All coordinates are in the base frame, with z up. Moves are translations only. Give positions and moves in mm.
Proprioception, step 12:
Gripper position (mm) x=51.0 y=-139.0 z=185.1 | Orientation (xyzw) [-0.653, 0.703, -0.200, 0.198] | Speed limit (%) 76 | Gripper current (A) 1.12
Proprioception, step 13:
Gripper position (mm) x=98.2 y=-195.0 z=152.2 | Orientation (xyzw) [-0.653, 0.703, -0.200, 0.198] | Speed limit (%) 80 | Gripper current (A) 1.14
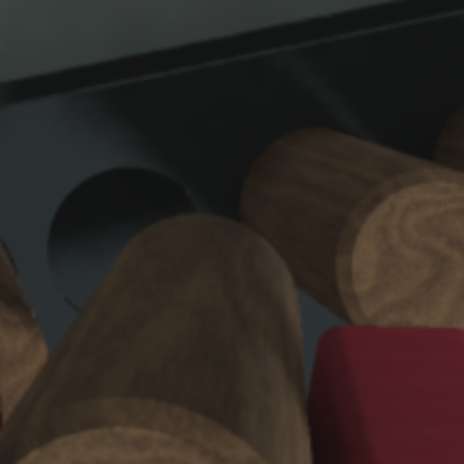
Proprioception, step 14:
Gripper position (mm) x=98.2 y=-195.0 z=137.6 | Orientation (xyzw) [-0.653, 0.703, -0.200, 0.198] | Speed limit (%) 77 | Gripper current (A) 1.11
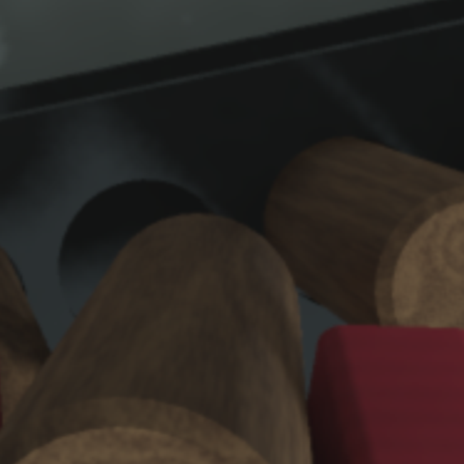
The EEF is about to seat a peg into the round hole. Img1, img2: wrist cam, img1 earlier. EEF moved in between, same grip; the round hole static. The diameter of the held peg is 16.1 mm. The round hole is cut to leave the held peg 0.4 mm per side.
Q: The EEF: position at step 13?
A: x=98.2 y=-195.0 z=152.2
